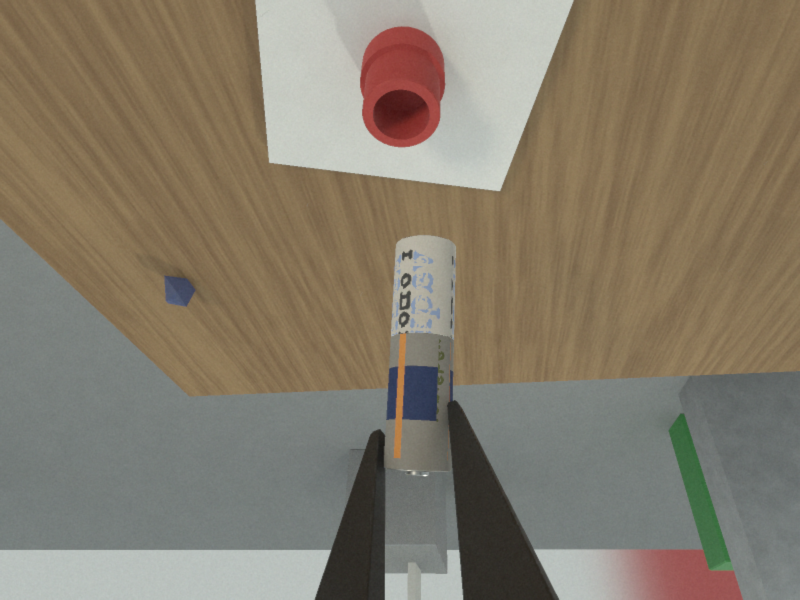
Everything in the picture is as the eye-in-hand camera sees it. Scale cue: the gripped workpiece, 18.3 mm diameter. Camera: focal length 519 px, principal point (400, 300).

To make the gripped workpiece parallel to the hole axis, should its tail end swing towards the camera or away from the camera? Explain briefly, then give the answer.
If it were straight, the gripped workpiece would be seen about 48° from end-on
It's seen about 68° from end-on
Its tail end leans 68 - 48 = 20° away from the camera, so its tip points towards the camera
Answer: towards

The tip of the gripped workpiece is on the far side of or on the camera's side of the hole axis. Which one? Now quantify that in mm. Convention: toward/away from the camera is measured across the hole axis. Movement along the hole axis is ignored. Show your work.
Tip at (425, 246), hole at (401, 115)
Gap along the axis ≈ 46.9 mm
Pushed straight in, it lands at (425, 148)
Its miss has a component of 32.5 px away from the camera
Scale that way ≈ 2.44 px/mm
Offset = 32.5 / 2.44 = 13.3 mm
Answer: far side, 13.3 mm

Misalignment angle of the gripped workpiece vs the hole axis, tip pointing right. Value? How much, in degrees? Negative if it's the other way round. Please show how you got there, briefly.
Tip at (425, 246)
50 mm back along its center line: (419, 413)
If it were straight, that would be at (426, 396)
The difference has a component of 5.2 px left
At about 3.8 px/mm, that's 5.2 / 3.8 = 1.4 mm
Its tail end leans asin(1.4 / 50) = 2° that way, so its tip points right
Answer: 2

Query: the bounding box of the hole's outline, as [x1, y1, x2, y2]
[372, 89, 429, 139]

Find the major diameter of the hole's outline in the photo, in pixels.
57 px

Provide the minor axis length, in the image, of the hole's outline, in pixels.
50 px

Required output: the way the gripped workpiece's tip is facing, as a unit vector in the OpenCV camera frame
[0.05, -0.96, 0.28]
